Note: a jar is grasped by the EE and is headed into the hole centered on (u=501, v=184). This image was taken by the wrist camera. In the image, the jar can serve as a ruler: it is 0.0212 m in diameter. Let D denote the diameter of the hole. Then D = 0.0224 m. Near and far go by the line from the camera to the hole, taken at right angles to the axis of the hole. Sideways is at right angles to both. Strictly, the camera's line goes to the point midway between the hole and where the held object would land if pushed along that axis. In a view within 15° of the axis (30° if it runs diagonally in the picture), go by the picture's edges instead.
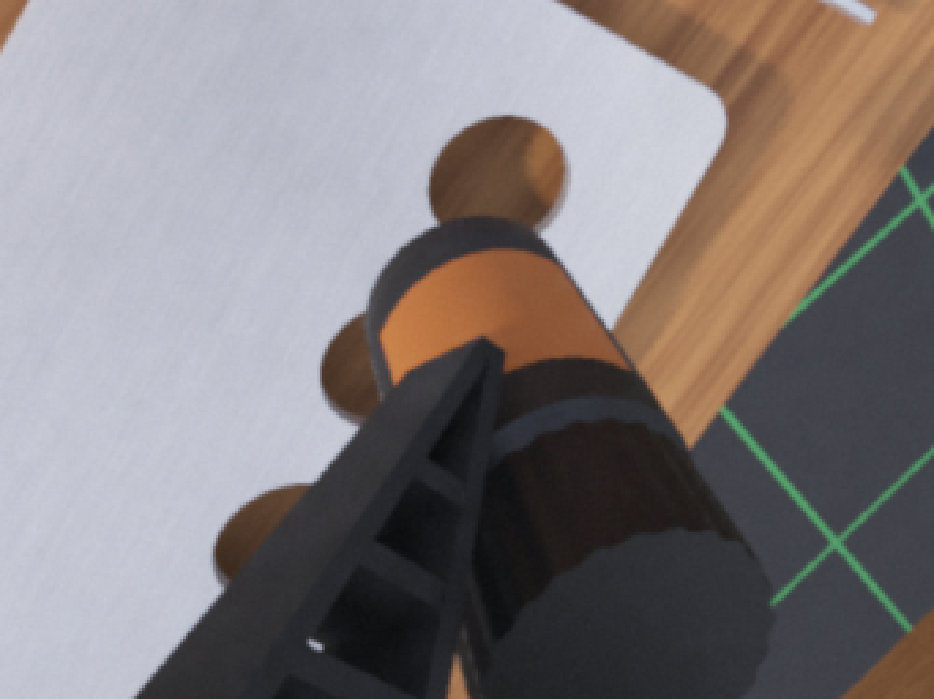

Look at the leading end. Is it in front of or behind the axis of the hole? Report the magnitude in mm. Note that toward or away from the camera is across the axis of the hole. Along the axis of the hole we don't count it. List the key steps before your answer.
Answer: Leading end at (465, 300), hole at (501, 184)
Gap along the axis ≈ 45.5 mm
Pushed straight in, it lands at (399, 158)
Its miss has a component of 72.6 px toward the viewer
Scale that way ≈ 6.1 px/mm
Offset = 72.6 / 6.1 = 11.9 mm
Final answer: 11.9 mm in front
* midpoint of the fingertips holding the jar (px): (556, 436)
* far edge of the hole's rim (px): (532, 239)
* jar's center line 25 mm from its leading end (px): (528, 435)
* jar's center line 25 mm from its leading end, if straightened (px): (528, 435)
